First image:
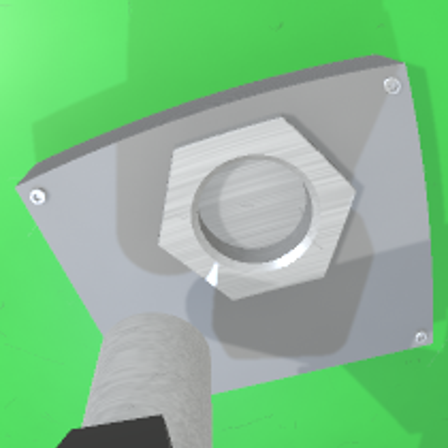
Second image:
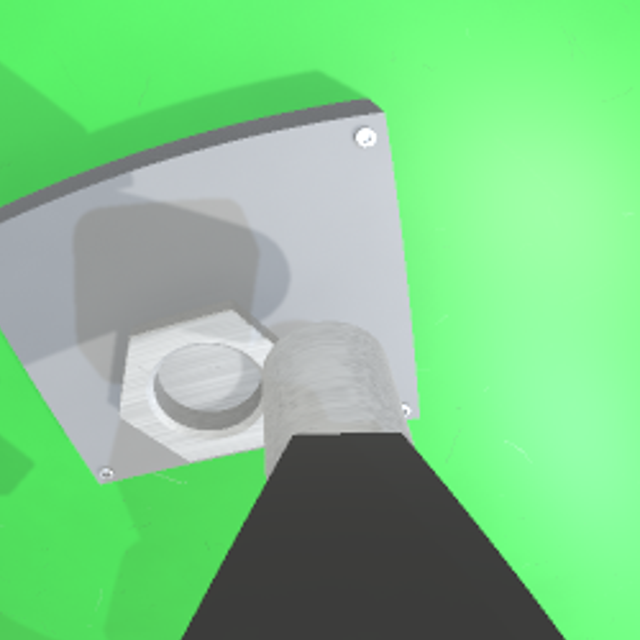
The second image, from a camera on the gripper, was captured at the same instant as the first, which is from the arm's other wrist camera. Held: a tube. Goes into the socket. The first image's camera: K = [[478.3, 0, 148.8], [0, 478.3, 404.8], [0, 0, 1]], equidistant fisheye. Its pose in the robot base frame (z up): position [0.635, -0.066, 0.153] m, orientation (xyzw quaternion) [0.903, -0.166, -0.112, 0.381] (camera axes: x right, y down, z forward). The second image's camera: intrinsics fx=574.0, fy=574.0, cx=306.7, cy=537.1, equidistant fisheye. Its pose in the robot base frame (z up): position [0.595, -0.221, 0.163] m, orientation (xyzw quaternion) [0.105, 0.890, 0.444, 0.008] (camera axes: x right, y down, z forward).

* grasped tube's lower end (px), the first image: (155, 357)
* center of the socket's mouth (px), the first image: (256, 216)
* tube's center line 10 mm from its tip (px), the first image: (152, 383)
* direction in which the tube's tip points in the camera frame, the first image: [0.08, -0.71, 0.70]
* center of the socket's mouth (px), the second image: (207, 394)
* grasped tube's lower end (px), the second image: (325, 375)
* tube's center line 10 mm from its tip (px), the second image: (330, 402)
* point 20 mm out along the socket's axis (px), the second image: (204, 439)
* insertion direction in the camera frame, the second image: [-0.08, -0.79, 0.61]
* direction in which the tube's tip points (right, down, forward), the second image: [-0.08, -0.80, 0.59]
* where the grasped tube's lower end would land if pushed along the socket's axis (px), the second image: (315, 315)
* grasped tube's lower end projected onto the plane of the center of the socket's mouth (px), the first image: (161, 300)

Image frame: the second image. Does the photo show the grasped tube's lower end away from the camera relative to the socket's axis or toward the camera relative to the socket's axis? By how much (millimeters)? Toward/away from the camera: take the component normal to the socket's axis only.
25.7 mm toward

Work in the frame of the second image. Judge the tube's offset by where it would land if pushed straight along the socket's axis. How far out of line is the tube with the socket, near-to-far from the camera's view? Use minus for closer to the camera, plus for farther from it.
-25.7 mm

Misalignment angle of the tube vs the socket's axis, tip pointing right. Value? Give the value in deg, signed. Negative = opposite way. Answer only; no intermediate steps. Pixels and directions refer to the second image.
0
